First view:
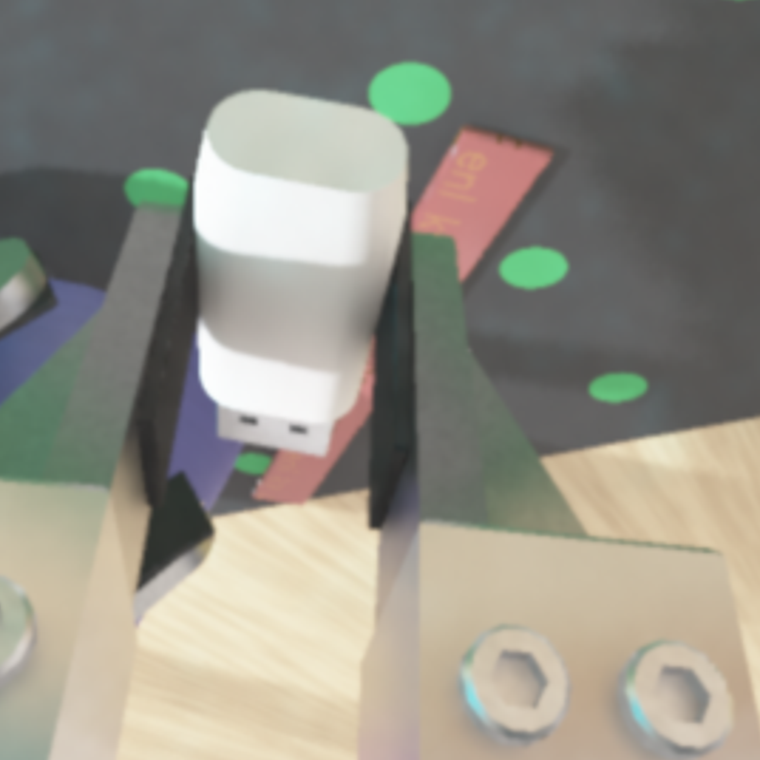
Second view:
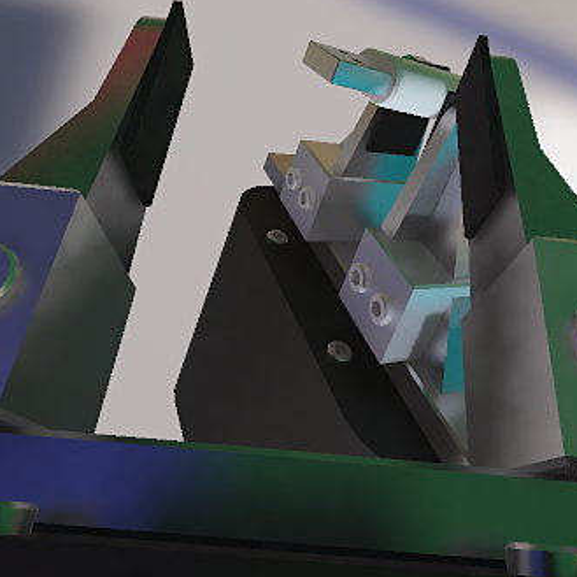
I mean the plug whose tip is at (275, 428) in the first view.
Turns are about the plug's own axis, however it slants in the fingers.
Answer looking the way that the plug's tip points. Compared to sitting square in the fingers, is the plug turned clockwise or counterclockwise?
clockwise
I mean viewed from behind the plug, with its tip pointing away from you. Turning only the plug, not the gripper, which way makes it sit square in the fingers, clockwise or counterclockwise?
counterclockwise
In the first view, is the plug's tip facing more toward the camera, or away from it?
away
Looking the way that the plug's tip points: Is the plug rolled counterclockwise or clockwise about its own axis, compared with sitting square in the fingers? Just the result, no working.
clockwise
